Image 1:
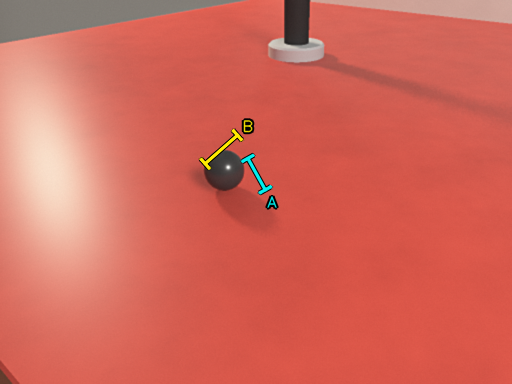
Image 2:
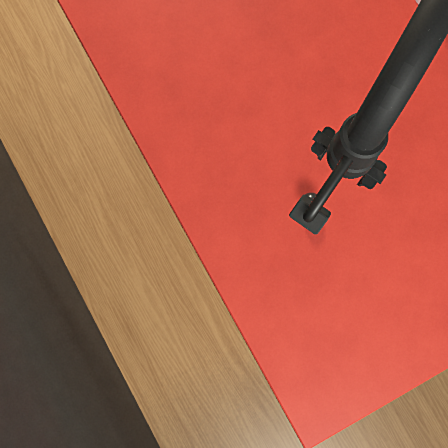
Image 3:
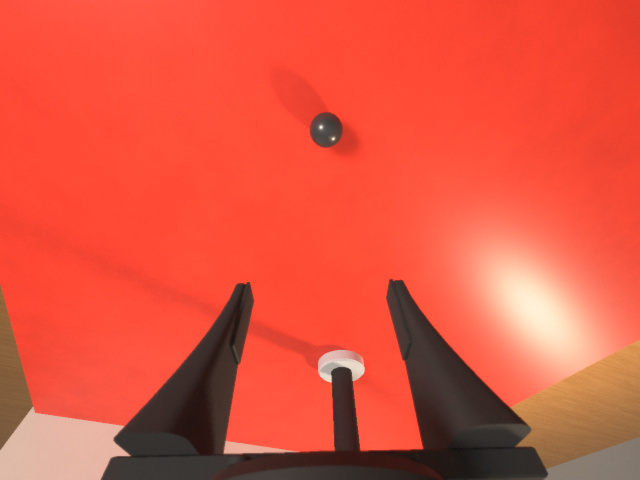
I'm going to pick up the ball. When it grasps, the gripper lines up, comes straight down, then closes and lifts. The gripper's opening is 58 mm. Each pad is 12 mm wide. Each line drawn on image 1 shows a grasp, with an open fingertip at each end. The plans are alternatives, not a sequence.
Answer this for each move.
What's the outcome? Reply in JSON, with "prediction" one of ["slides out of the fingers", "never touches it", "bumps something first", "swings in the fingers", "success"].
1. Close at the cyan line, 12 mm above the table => {"prediction": "never touches it"}
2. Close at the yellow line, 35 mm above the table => {"prediction": "never touches it"}
